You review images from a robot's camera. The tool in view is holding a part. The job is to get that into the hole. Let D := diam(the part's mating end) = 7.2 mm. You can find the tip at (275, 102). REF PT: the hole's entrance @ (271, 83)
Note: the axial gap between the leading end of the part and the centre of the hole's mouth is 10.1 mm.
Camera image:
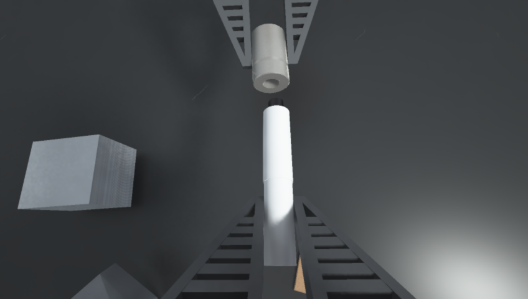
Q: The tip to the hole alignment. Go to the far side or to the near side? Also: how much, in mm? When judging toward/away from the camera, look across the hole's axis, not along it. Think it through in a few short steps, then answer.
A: Tip at (275, 102), hole at (271, 83)
Gap along the axis ≈ 10.1 mm
Pushed straight in, it lands at (274, 83)
Its miss has a component of 0.0 px to the near side
Scale that way ≈ 1.16 px/mm
Offset = 0.0 / 1.16 = 0.0 mm
Final answer: 0.0 mm
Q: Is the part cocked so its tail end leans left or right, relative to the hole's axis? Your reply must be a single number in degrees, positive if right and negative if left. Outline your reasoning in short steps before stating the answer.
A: Tip at (275, 102)
50 mm back along its center line: (278, 210)
If it were straight, that would be at (284, 213)
The difference has a component of 5.3 px left
At about 2.58 px/mm, that's 5.3 / 2.58 = 2.1 mm
Its tail end leans asin(2.1 / 50) = 2° that way, so its tip points right
Final answer: -2
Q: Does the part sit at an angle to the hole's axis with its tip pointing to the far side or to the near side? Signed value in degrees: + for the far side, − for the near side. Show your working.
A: If it were straight, the part would be seen about 62° from end-on
It's seen about 53° from end-on
Its tail end leans 62 - 53 = 9° to the near side, so its tip points to the far side
Final answer: 9
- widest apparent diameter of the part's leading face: 15 px
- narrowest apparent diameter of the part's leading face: 9 px
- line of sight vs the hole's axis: 57 degrees
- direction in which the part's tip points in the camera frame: [0.00, -0.89, 0.45]
